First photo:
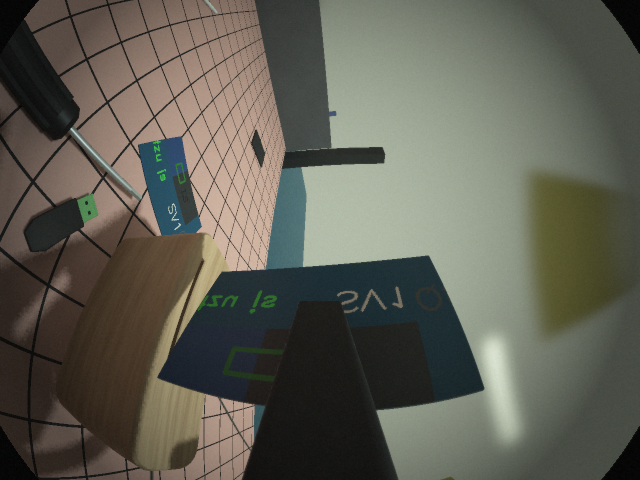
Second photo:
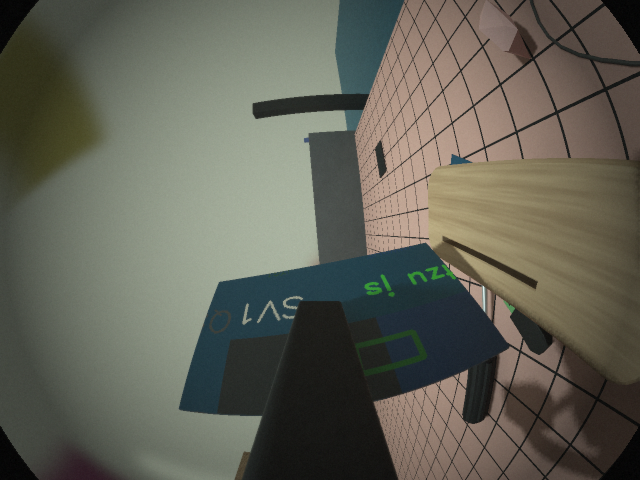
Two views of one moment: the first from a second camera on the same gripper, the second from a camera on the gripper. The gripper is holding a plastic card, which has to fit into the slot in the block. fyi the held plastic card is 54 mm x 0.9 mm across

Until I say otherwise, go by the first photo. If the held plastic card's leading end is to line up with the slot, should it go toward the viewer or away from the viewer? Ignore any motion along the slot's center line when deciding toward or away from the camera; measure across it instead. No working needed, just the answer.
away

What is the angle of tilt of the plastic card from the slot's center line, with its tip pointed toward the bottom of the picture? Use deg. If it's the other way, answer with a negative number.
1

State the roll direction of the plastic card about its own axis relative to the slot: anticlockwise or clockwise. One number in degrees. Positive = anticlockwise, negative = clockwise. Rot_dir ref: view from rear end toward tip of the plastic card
-16

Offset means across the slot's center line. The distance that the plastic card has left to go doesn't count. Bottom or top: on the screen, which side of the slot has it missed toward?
bottom

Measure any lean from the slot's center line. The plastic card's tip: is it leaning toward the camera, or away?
away

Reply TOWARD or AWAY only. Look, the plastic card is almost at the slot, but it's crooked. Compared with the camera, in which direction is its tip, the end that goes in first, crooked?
AWAY
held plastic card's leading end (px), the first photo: [192, 316]
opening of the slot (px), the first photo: [184, 310]
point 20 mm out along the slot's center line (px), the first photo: [225, 314]
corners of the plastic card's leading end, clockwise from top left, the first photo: [219, 273], [220, 275], [160, 375], [158, 373]
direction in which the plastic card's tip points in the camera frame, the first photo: [-0.98, 0.09, 0.16]
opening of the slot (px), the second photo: [478, 256]
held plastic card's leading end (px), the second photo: [462, 284]
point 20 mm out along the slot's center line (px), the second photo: [431, 263]
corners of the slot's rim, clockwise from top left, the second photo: [441, 236], [536, 281], [534, 289], [441, 240]
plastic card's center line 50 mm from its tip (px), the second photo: [308, 322]
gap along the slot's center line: 10.5 mm
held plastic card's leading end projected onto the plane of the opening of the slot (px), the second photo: [485, 279]
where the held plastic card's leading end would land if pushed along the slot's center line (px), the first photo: [171, 314]
